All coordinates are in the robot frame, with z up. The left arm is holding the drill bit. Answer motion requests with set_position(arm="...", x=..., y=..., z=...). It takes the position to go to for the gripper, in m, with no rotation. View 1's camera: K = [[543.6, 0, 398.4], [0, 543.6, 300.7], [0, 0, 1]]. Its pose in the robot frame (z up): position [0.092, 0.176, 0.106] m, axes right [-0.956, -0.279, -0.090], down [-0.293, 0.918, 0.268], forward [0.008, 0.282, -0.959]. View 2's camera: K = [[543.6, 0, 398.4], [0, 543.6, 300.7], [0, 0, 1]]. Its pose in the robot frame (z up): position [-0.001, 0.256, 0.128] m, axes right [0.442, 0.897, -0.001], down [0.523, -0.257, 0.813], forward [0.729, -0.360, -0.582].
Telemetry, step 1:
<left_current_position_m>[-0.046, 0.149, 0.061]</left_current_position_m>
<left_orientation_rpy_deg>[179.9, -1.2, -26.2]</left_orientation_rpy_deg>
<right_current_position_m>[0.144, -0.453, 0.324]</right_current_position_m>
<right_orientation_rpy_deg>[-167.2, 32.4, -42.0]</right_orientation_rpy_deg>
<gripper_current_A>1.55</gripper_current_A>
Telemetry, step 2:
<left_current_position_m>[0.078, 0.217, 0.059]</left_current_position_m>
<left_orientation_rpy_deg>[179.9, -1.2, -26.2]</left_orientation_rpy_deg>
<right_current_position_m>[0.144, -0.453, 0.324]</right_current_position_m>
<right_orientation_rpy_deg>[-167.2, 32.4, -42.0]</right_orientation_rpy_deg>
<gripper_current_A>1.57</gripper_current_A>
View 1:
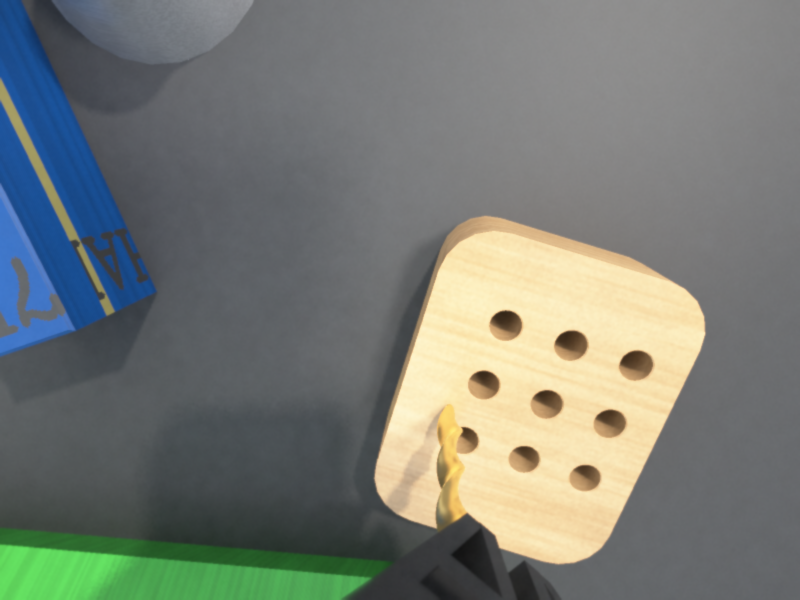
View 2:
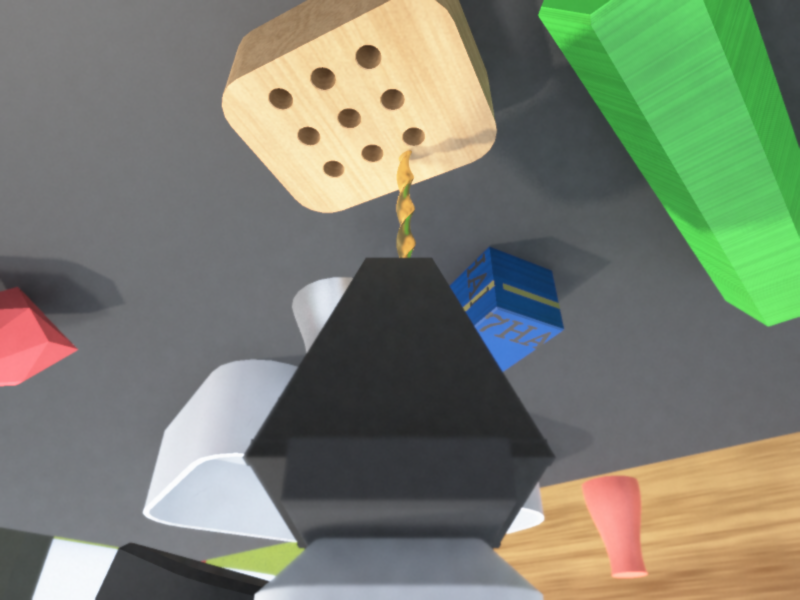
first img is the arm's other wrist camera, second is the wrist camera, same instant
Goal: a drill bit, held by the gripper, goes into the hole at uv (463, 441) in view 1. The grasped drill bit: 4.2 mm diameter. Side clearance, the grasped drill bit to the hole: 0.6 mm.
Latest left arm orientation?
[179.9, -1.2, -26.2]
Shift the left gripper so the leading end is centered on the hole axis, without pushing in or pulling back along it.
set_position(arm="left", x=0.074, y=0.221, z=0.059)
